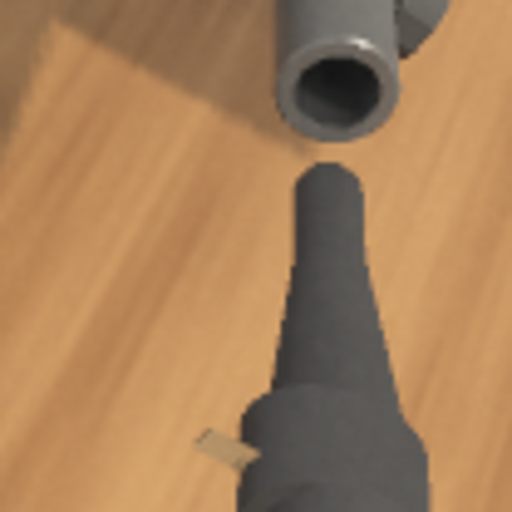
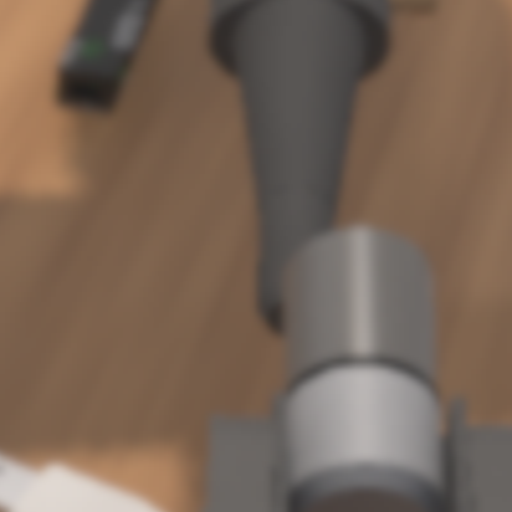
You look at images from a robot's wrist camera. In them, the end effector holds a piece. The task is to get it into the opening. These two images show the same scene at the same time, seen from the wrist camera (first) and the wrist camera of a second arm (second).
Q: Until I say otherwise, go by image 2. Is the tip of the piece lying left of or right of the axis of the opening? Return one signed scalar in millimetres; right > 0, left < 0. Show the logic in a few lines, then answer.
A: Tip at (295, 319), opening at (357, 276)
Gap along the axis ≈ 1.9 mm
Pushed straight in, it lands at (295, 337)
Its miss has a component of 62.3 px left
Scale that way ≈ 12.64 px/mm
Offset = 62.3 / 12.64 = 4.9 mm
Answer: -4.9

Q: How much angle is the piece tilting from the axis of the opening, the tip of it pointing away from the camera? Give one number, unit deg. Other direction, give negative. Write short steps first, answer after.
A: Tip at (295, 319)
30 mm back along its center line: (298, 76)
If it were straight, that would be at (296, 75)
The difference has a component of 1.9 px farther from the camera
At about 8.48 px/mm, that's 1.9 / 8.48 = 0.2 mm
Its rear end leans asin(0.2 / 30) = 0° that way
Answer: 0

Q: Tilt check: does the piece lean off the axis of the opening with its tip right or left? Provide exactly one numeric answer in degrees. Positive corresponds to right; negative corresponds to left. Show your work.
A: Tip at (295, 319)
30 mm back along its center line: (298, 76)
If it were straight, that would be at (296, 75)
The difference has a component of 2.8 px right
At about 11.01 px/mm, that's 2.8 / 11.01 = 0.3 mm
Its rear end leans asin(0.3 / 30) = 1° that way, so its tip points left
Answer: -1

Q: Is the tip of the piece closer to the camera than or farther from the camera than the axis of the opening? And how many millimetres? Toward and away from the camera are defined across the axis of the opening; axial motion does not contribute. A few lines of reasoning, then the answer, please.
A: Image 2: tip at (295, 319), opening at (357, 276)
Image 1: tip at (327, 183), opening at (337, 94)
Let g be the gap along the axis, d the offset away from image 2's camera, and s the offset to the right in image 2
s ≈ -4.9 mm
In image 2 it looks -3.3 mm out along the axis: 0.73 g - 0.69 d - 0.02 s = -3.3
In image 1 it looks 8.0 mm out along the axis: 0.58 g + 0.58 d - 0.57 s = 8.0
Solving: g = 2.0 mm, d = 7.0 mm
Answer: Farther, 7.0 mm

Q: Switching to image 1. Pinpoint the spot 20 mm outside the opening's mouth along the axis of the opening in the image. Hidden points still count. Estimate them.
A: (344, 235)

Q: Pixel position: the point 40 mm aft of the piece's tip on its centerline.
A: (335, 495)

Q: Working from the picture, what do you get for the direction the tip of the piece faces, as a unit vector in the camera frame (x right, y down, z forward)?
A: [0.04, -0.77, 0.63]

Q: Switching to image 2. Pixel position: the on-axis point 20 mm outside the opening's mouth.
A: (352, 103)

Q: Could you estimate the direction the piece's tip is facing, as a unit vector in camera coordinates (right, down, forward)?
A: [-0.05, 0.78, -0.62]

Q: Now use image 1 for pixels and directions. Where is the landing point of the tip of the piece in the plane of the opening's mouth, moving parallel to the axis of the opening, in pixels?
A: (326, 170)

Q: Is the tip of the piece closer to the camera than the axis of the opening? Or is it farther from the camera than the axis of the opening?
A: Farther
